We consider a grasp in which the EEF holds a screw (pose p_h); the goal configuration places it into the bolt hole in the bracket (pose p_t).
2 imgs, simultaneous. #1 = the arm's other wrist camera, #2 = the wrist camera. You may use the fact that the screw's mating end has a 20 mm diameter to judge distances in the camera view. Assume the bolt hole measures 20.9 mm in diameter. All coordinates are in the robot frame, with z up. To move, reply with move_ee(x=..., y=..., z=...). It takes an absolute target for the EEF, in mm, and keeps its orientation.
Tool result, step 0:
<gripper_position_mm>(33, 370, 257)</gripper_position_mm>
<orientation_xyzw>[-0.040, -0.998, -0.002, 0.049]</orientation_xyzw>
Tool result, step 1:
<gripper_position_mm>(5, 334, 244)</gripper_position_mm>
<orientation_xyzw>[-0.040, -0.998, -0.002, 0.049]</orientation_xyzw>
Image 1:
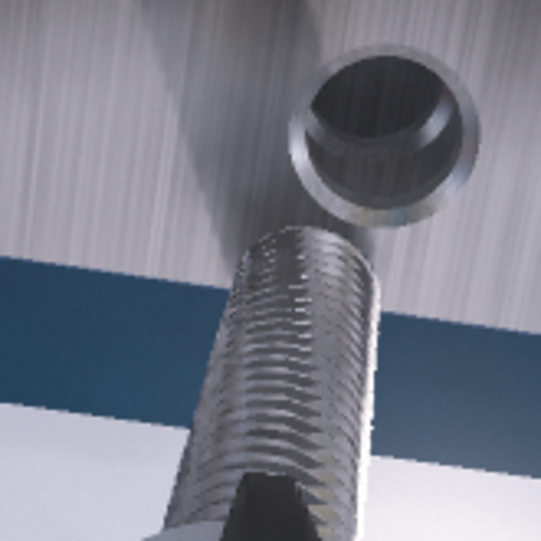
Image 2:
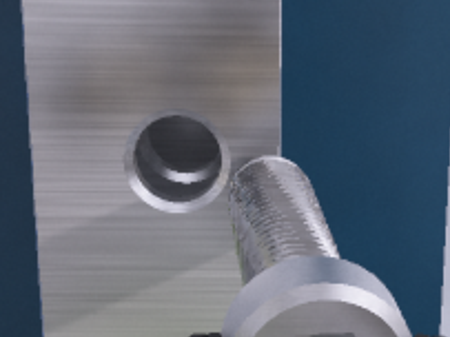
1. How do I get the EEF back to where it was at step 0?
move_ee(x=33, y=370, z=257)

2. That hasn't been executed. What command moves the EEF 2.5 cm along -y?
move_ee(x=5, y=309, z=244)
